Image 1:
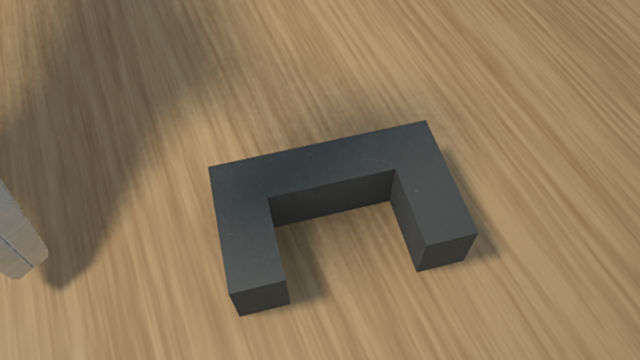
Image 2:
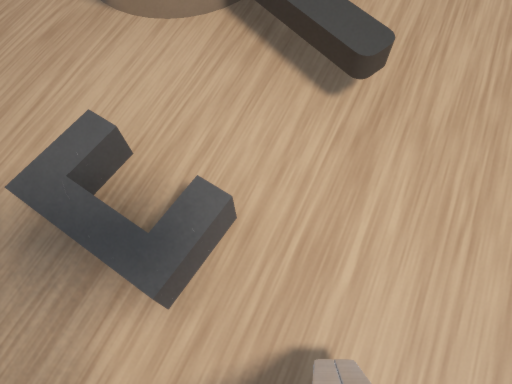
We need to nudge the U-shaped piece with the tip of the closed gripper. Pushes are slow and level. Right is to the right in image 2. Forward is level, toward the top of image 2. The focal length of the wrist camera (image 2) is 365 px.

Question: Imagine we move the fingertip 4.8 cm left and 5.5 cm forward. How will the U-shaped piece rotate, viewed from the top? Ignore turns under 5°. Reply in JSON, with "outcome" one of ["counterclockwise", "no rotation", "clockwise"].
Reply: {"outcome": "counterclockwise"}

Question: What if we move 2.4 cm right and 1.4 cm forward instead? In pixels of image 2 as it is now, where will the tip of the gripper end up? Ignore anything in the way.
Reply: (395, 323)
